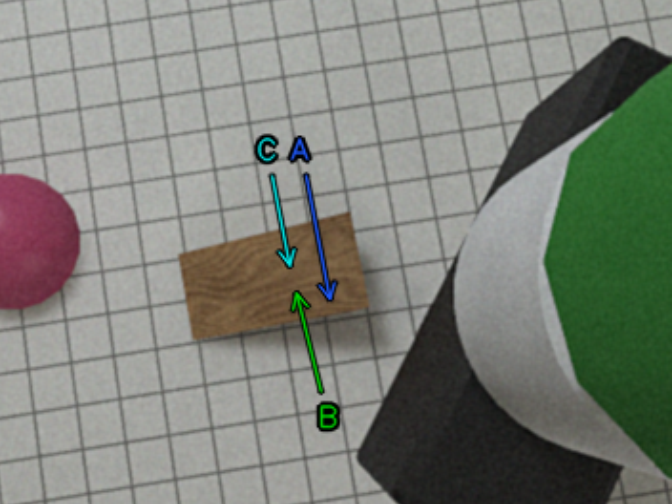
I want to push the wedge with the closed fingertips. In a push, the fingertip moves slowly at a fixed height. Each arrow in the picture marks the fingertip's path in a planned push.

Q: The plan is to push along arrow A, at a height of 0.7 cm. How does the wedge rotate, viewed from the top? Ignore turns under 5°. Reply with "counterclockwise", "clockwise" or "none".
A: clockwise

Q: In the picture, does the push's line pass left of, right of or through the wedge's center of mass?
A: Right of it

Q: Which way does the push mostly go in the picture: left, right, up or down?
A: down

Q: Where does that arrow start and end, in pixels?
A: From (306, 175) to (329, 298)
